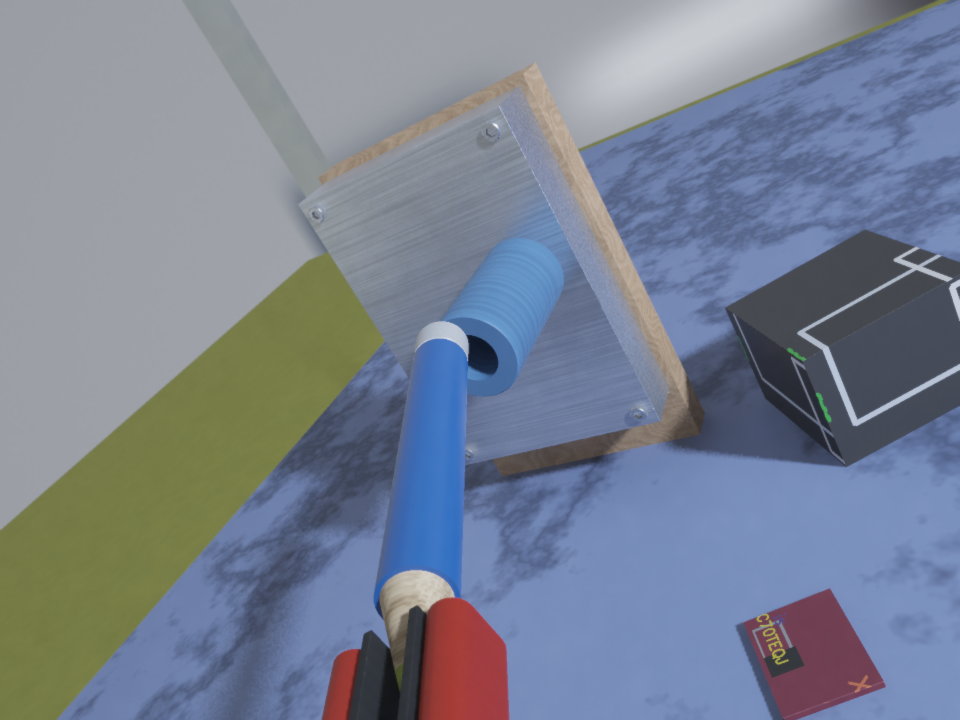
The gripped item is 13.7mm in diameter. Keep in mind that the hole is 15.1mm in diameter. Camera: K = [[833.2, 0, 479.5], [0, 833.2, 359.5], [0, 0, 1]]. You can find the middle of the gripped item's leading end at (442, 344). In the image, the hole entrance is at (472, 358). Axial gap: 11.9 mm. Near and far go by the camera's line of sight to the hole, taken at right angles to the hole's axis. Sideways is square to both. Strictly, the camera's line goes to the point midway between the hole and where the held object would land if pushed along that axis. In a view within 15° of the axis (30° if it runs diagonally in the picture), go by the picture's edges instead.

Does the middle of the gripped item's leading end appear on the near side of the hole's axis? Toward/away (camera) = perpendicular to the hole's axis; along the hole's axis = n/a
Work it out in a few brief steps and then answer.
Leading end at (442, 344), hole at (472, 358)
Gap along the axis ≈ 11.9 mm
Pushed straight in, it lands at (458, 320)
Its miss has a component of 23.2 px to the near side
Scale that way ≈ 2.84 px/mm
Offset = 23.2 / 2.84 = 8.2 mm
=> yes

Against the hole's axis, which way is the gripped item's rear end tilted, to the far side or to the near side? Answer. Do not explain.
near side

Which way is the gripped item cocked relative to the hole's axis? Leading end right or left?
left

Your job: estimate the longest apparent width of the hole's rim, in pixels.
54 px

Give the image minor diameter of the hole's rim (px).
42 px

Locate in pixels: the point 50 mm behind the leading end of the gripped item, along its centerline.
(432, 445)

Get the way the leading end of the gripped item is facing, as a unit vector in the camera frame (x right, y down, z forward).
[0.00, -0.43, 0.90]

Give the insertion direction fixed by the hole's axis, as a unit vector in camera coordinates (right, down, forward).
[0.33, -0.54, 0.77]
